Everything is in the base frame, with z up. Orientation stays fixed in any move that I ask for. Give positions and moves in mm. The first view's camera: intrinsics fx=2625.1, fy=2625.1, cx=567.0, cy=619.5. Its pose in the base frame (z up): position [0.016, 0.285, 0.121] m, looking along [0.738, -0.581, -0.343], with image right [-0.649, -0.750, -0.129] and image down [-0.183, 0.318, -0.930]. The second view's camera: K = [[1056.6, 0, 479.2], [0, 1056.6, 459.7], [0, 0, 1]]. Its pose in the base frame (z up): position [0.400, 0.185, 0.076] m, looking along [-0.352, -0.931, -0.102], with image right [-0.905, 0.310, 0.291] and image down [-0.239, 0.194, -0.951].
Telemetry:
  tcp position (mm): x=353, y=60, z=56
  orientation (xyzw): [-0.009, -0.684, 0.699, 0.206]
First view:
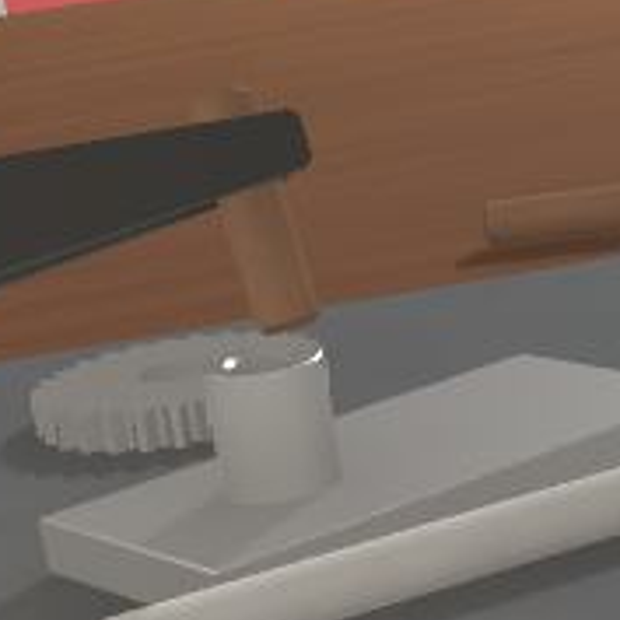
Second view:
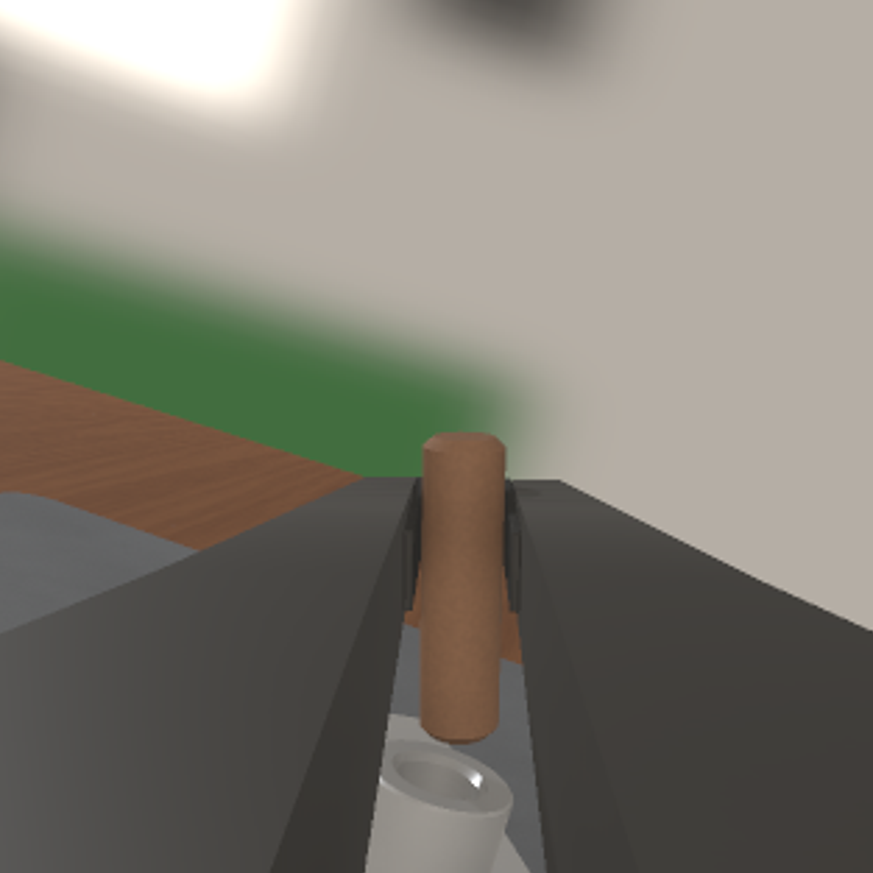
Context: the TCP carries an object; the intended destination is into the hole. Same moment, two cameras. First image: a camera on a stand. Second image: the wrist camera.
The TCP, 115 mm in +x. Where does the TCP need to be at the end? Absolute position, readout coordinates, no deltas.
x=468, y=60, z=56
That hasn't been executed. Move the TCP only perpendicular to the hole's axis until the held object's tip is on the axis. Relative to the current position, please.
x=3, y=4, z=0
